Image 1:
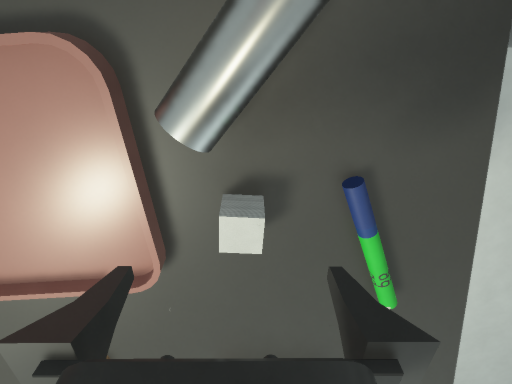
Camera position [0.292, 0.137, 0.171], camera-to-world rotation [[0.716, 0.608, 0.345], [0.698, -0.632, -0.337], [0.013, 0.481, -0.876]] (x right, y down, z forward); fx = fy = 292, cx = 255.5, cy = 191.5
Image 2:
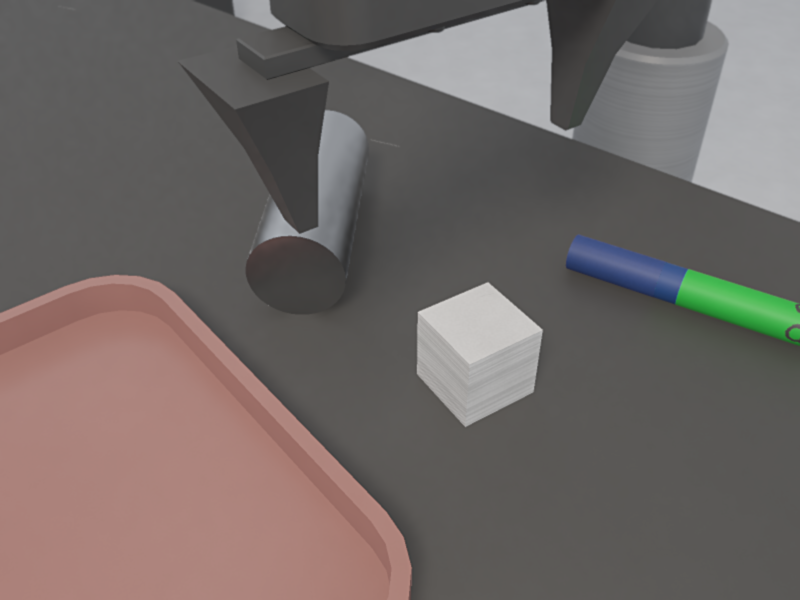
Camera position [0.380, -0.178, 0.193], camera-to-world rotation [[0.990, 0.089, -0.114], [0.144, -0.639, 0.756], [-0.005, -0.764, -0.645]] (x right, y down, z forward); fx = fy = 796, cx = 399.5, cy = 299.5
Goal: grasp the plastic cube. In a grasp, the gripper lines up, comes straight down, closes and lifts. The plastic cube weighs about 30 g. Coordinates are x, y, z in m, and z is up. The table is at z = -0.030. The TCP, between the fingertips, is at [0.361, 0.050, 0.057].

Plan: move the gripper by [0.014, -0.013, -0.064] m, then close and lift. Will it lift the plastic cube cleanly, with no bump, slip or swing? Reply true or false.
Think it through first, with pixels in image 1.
Open fingertips: [169, 228] and [306, 228]
Their height above the table: 0.023 m
Way in: clear.
The fingers overlap it by 0.009 m from their tips.
Width at the pads: 0.031 m
Once gripped, the pads press on it head-on.
Weight: about 30 g
Center of mass: [241, 223], 0.001 m horizontally from the middle of where it's gripped
The pads can hold that.
Answer: true

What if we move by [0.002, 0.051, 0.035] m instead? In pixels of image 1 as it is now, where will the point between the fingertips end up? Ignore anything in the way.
[323, 267]

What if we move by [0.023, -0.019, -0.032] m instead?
[240, 270]

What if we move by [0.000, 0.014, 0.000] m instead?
[249, 256]

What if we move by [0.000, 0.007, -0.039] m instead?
[242, 220]

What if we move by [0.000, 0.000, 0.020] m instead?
[228, 302]

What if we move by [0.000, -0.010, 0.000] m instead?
[218, 281]

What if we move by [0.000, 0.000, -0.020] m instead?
[233, 246]

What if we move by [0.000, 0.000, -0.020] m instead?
[233, 246]
